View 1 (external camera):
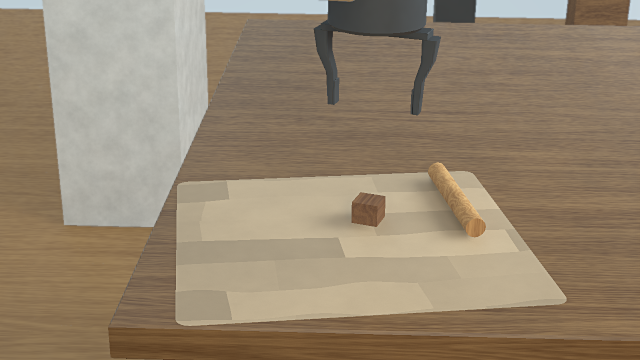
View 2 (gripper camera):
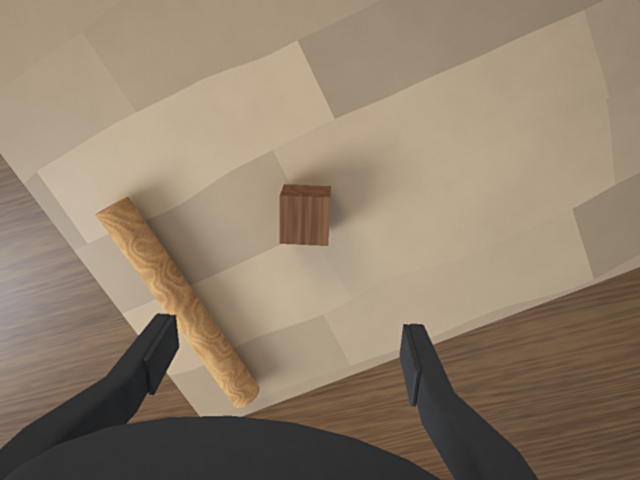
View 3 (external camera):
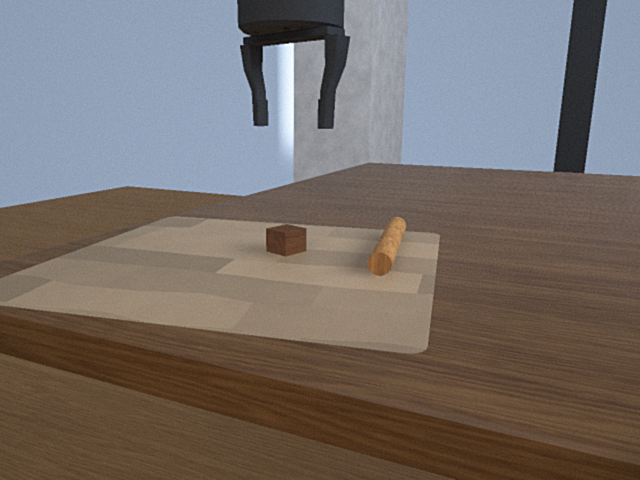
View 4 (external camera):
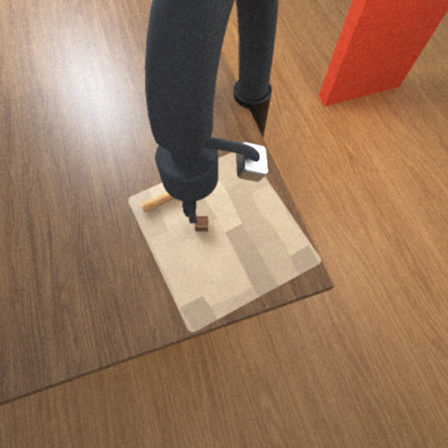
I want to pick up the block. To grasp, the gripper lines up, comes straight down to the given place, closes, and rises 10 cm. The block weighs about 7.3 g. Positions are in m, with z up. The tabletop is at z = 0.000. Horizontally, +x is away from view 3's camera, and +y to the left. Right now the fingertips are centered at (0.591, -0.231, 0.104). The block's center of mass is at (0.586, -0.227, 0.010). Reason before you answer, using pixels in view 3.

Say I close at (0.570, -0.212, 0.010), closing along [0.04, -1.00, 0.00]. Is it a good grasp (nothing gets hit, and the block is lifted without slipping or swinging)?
Open fingertips: (225, 244) and (309, 244)
Their height above the table: 0.010 m
Way in: clear.
The fingers overlap it by 0.010 m from their tips.
They meet a corner or a slope.
That's too steep for friction to hold.
Answer: No.
